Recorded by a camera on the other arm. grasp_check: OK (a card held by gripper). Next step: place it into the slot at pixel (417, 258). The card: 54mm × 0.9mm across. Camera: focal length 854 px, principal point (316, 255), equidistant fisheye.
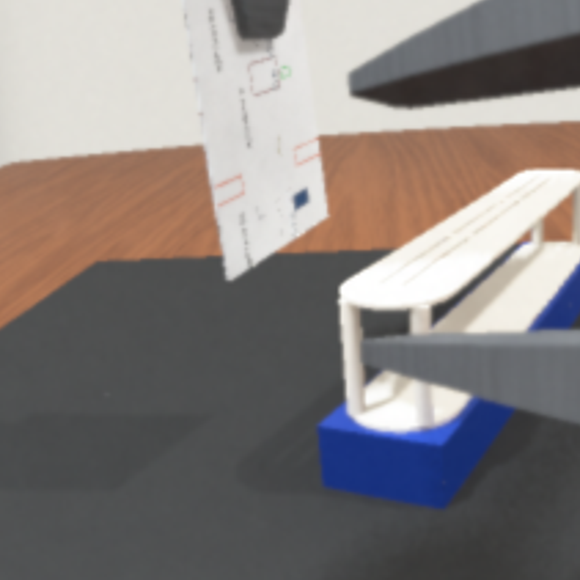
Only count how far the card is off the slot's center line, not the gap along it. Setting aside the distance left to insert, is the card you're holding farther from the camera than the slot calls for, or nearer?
Nearer

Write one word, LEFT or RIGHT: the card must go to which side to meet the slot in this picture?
RIGHT

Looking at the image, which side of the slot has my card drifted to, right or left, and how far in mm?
Left, 38.5 mm

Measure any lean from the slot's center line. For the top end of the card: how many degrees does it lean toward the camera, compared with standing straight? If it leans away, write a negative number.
+5°

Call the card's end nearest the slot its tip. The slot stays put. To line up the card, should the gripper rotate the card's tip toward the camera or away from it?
Rotate the tip 5° toward the camera.

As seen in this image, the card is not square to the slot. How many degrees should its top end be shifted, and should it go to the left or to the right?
3 degrees, to the right

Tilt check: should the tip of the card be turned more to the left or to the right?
left
